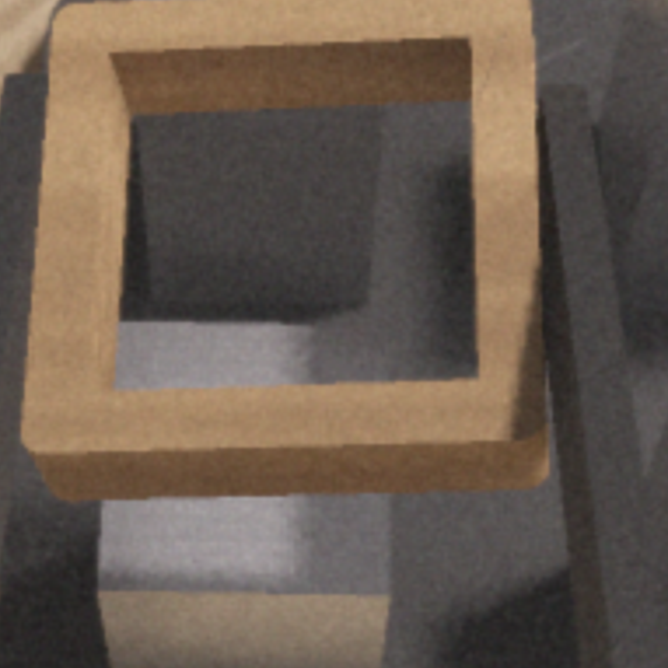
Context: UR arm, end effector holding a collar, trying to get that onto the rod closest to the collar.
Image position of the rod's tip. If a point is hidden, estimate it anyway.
[247, 454]

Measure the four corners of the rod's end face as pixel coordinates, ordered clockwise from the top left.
[113, 321], [389, 326], [390, 596], [97, 590]

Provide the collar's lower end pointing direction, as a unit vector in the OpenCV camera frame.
[0.11, 0.52, 0.85]

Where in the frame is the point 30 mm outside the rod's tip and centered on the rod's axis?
[245, 291]

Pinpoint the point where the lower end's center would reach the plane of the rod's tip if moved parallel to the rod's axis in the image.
[297, 370]

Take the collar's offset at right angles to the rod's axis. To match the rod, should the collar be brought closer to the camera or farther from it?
Closer

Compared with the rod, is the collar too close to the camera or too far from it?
Too far

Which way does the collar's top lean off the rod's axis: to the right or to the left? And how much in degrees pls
7° left

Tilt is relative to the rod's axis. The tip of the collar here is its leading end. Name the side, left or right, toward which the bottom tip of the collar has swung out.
right

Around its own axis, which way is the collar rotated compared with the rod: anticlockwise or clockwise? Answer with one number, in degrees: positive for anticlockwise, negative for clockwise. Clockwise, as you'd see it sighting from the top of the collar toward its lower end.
0

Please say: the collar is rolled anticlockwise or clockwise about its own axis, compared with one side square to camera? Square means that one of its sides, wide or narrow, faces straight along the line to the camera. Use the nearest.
clockwise
